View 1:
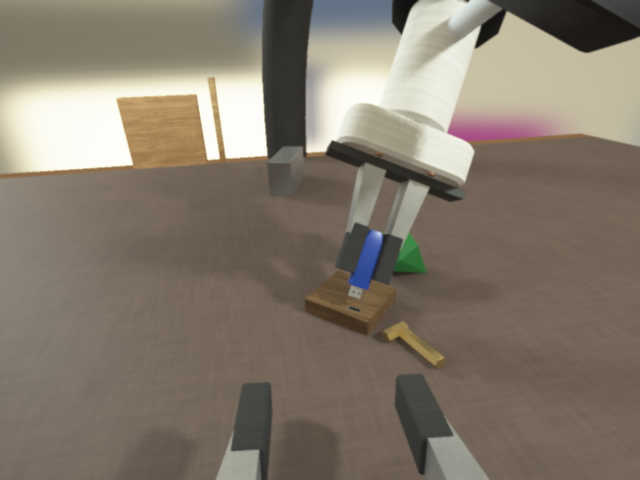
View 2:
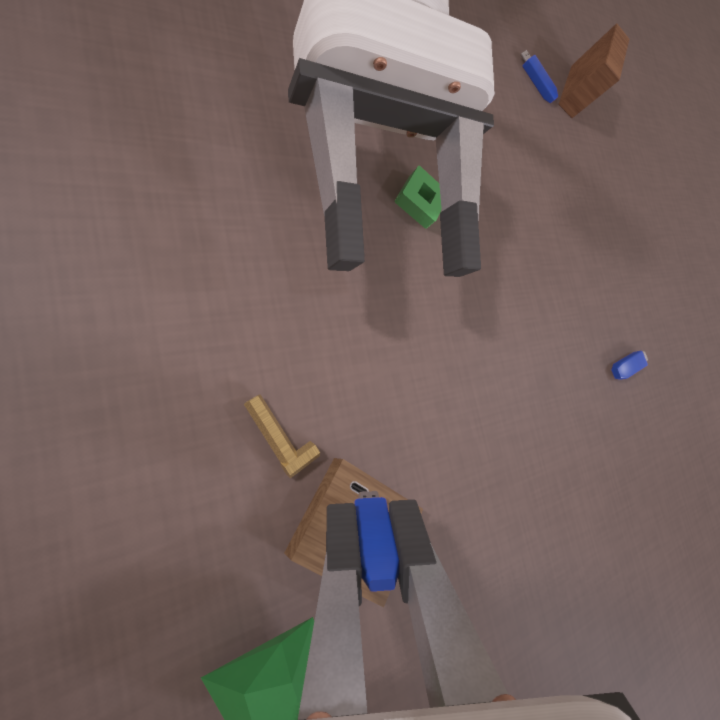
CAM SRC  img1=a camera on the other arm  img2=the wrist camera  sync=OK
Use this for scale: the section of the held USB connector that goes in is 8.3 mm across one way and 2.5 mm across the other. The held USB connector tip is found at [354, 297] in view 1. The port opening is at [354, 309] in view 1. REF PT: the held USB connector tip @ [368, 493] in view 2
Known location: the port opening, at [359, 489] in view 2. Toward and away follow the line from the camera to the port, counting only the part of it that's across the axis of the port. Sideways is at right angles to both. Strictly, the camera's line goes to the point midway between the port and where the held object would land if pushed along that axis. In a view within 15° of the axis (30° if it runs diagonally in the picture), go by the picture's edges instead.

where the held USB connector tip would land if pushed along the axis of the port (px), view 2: [359, 491]

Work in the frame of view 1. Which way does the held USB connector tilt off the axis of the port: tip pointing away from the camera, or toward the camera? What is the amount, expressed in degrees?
toward, 31 degrees

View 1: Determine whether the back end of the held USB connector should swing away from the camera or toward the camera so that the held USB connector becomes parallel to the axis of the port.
toward

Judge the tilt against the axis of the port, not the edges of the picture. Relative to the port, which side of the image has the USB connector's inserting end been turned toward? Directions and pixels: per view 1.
Left

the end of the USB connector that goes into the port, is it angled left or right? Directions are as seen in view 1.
left
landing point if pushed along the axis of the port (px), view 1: [354, 308]
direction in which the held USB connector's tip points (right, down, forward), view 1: [-0.32, 0.95, -0.05]
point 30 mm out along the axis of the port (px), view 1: [354, 267]
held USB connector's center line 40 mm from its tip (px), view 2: [380, 575]

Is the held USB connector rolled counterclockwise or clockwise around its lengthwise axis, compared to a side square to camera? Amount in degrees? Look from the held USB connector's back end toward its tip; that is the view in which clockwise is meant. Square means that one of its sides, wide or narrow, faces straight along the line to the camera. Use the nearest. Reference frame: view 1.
Hard to tell from this view: somewhere between 7 degrees counterclockwise and 36 degrees counterclockwise. A closer look or another angle would help.

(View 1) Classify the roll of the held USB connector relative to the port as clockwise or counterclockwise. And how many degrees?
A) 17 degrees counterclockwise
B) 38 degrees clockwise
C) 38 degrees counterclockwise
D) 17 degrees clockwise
C

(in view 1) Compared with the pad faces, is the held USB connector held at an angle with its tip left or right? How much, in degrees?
0 degrees
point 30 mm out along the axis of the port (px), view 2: [395, 499]
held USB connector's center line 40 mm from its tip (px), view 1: [374, 236]

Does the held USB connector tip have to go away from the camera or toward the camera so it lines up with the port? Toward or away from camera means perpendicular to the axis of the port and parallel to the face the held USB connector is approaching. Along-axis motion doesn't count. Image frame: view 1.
toward

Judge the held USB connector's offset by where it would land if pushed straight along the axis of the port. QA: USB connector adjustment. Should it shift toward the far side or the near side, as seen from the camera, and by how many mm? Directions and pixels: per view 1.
Near side, 0.8 mm
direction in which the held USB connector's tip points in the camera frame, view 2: [-0.07, -0.29, 0.95]
